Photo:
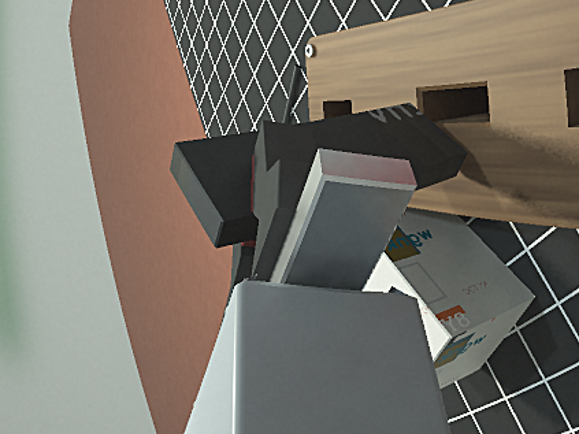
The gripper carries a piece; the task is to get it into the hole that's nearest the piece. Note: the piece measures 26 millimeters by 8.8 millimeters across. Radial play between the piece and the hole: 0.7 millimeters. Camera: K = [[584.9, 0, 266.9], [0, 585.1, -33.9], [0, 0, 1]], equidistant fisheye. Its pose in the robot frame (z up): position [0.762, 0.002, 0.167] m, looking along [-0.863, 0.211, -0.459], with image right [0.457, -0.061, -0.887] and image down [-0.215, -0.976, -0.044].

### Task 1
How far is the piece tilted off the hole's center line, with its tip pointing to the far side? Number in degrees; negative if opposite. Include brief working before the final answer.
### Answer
If it were straight, the piece would be seen about 47° from end-on
It's seen about 44° from end-on
Its back end leans 47 - 44 = 3° to the near side, so its tip points to the far side
=> 3
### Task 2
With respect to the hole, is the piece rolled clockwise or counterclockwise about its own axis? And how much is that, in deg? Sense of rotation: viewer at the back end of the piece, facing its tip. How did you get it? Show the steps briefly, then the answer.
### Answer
Across its tip, its midline runs from (407, 114) to (461, 163)
Matched to the hole, that would run from (404, 138) to (466, 138)
So it's rolled about 36° clockwise
=> clockwise, 36 deg
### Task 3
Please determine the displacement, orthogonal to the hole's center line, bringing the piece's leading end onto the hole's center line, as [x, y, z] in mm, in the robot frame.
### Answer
[5.7, 9.2, 0.0]
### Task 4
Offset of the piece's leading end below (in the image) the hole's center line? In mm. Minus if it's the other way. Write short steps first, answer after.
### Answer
Tip at (433, 138), hole at (451, 106)
Gap along the axis ≈ 2.6 mm
Pushed straight in, it lands at (439, 137)
Its miss has a component of 28.5 px toward the bottom of the picture
Scale that way ≈ 3.35 px/mm
Offset = 28.5 / 3.35 = 8.5 mm
=> 8.5
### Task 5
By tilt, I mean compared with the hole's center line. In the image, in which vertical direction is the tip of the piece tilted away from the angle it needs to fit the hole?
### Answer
Up
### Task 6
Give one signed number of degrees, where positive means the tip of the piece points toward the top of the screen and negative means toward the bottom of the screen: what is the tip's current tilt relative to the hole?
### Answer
4
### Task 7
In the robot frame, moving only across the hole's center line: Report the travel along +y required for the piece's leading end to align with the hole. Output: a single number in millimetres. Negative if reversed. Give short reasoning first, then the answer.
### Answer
Move toward the bottom of the picture ≈ -8.5 mm, along [0.11, -0.99, 0.00]
Move to the far side ≈ -6.6 mm, along [-0.99, -0.11, 0.00]
y: -8.5 × -0.99 + -6.6 × -0.11 = 9.1 mm
=> 9.1
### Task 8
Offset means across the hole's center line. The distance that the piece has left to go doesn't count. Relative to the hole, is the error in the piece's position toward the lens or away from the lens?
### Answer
Away from the lens
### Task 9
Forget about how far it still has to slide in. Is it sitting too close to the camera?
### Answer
No
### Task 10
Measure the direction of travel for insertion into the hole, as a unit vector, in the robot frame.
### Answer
[0.00, 0.00, -1.00]
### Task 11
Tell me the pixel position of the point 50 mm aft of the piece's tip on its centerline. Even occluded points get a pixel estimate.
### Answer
(294, 173)
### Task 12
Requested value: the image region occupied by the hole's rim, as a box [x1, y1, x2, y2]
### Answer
[418, 86, 487, 123]
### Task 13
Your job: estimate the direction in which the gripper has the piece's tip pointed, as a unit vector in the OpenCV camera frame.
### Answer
[0.85, 0.01, 0.53]
